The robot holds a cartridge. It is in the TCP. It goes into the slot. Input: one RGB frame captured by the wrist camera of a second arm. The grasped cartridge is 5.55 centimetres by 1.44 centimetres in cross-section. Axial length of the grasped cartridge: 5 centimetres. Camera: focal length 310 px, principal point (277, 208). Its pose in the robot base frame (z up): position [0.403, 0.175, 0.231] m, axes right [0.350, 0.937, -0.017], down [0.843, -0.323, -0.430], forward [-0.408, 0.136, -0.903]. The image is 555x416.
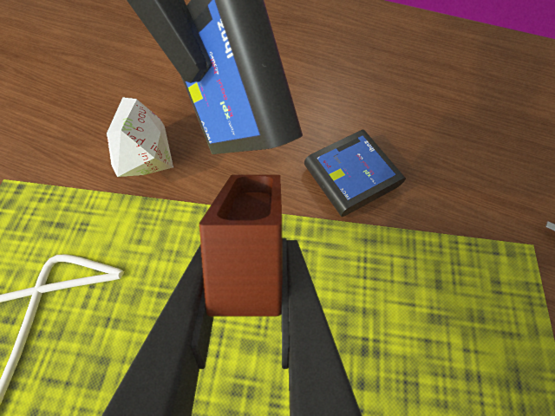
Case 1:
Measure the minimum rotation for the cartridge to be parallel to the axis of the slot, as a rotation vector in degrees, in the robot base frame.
[-12, 2, -13]
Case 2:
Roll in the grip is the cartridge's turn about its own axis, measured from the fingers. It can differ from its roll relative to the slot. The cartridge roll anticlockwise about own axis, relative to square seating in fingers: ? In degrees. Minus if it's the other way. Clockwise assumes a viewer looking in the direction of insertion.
0
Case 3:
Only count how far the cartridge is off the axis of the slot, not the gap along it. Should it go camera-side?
Yes.
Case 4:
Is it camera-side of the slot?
No.
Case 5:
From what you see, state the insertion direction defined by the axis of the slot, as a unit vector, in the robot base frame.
[0.67, -0.26, -0.69]
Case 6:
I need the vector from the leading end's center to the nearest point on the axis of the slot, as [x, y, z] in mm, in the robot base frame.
[10.6, -3.1, 11.5]
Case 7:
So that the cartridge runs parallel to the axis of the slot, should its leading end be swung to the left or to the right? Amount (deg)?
18 degrees left
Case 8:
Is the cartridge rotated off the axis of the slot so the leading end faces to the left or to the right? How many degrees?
18 degrees right
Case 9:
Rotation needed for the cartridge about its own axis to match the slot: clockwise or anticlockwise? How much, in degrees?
37 degrees clockwise
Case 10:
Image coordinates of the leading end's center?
(250, 145)
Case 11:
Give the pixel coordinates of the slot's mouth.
(250, 193)
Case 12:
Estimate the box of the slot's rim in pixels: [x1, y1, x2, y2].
[217, 176, 272, 220]
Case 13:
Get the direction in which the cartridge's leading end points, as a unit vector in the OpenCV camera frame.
[0.31, 0.89, 0.33]
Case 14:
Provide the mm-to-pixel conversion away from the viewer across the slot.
0.7
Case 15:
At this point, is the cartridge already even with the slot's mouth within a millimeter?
No
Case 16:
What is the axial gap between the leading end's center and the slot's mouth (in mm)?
15.0
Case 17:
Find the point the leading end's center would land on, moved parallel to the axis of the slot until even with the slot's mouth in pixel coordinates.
(251, 182)
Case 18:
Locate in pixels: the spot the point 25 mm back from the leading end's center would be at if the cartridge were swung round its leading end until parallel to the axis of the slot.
(249, 77)
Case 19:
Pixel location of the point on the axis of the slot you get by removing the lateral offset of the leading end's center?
(248, 151)
